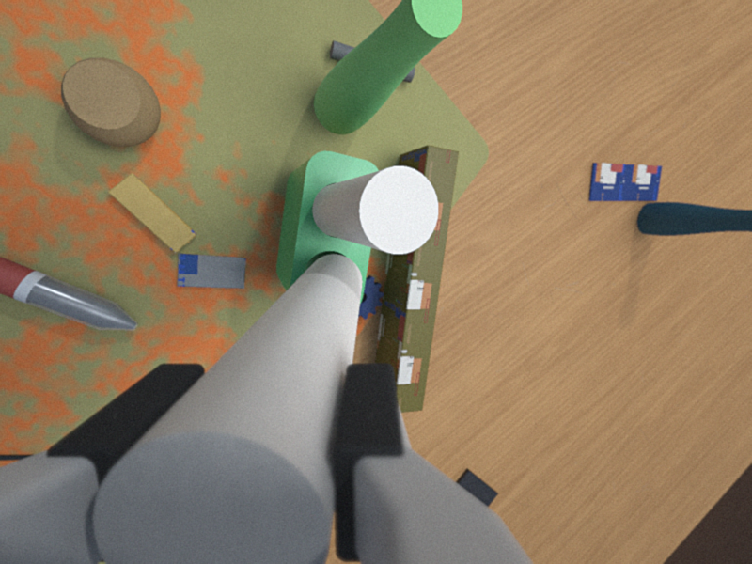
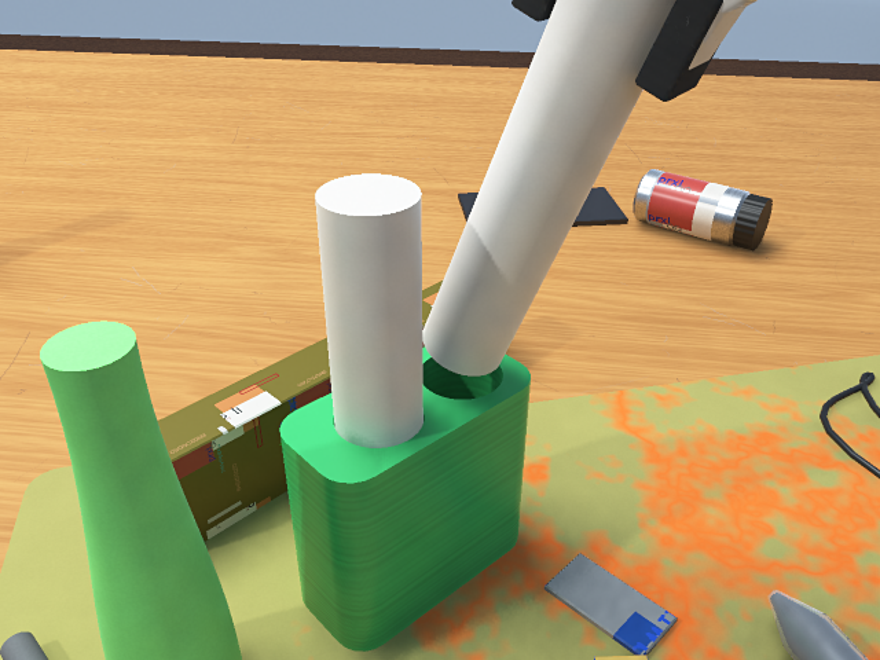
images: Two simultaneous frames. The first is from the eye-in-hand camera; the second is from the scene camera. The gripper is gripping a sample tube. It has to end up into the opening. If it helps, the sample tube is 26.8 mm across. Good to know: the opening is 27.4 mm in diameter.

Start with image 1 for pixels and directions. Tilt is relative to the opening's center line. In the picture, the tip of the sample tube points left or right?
right
